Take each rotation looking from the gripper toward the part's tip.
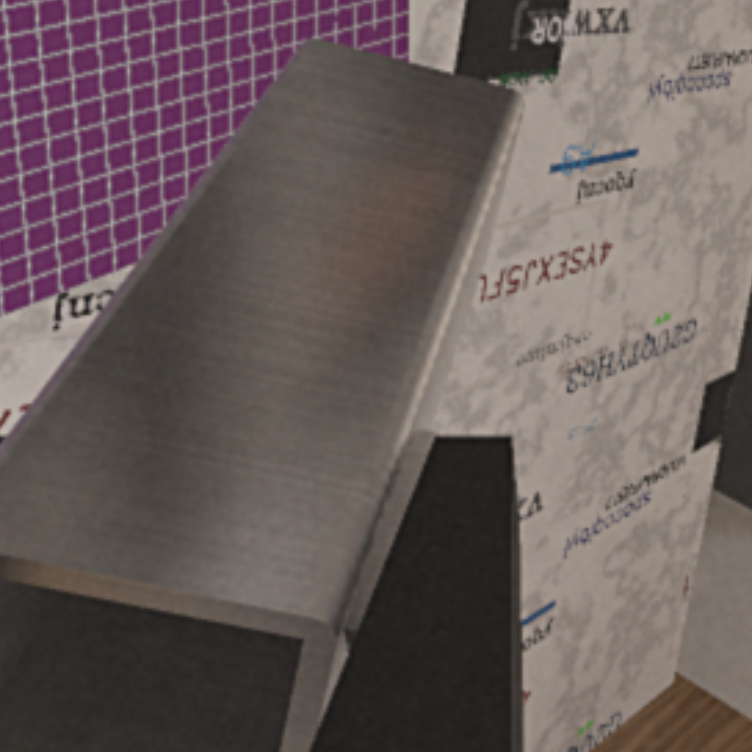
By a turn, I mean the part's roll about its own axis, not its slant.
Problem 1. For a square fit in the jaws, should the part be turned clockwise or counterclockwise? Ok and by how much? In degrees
counterclockwise, 16 deg
